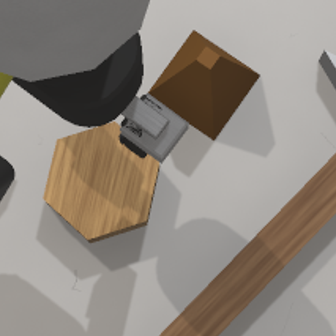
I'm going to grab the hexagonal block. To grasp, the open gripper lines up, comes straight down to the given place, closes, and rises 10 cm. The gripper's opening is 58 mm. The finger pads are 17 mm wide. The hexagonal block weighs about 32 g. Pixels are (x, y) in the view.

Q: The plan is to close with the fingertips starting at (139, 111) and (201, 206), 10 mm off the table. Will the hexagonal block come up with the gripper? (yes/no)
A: no
